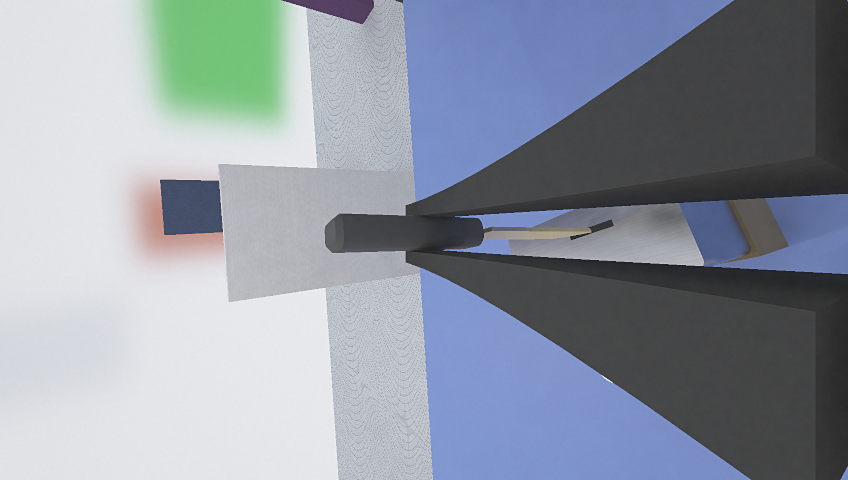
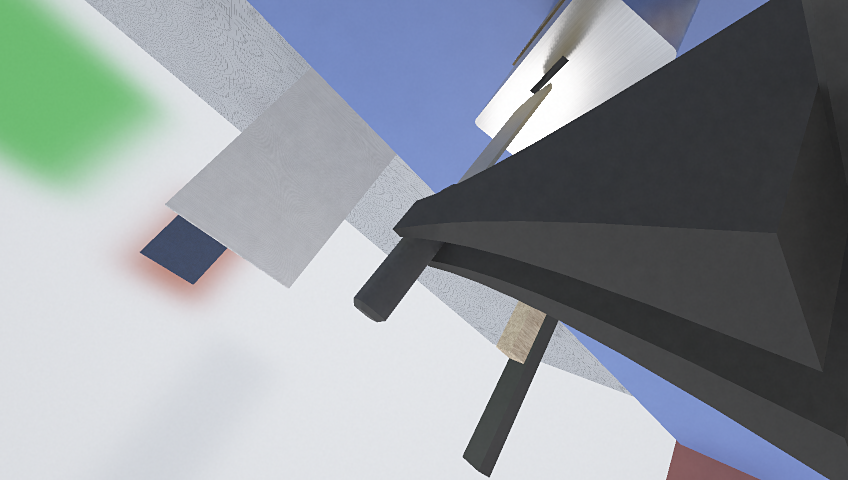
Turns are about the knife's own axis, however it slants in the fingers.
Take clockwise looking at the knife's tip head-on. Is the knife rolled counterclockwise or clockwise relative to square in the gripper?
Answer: clockwise
